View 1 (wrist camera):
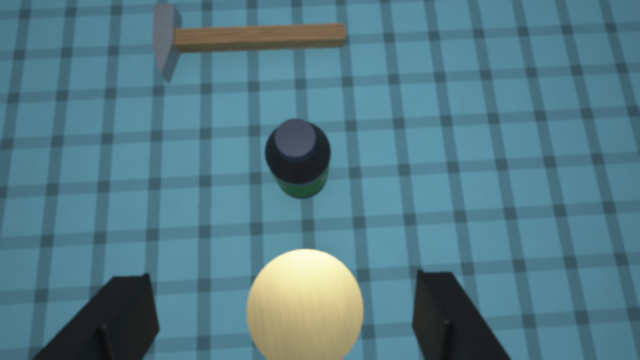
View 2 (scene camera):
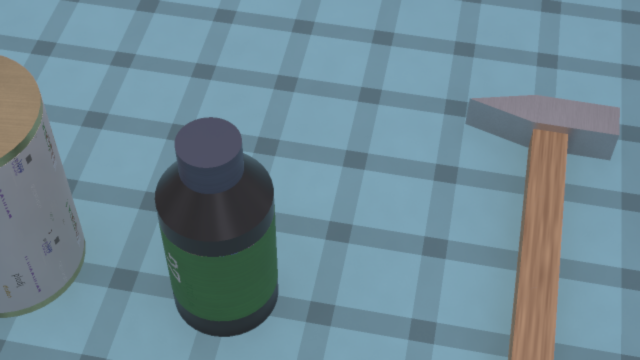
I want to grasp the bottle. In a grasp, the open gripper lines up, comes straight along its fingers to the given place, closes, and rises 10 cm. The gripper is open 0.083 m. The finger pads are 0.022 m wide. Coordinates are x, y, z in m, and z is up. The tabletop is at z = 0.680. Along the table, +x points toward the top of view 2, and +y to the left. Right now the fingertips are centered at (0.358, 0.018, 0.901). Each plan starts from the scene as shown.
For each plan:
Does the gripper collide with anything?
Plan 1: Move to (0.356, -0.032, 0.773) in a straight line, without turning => No
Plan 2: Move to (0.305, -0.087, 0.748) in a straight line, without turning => Yes
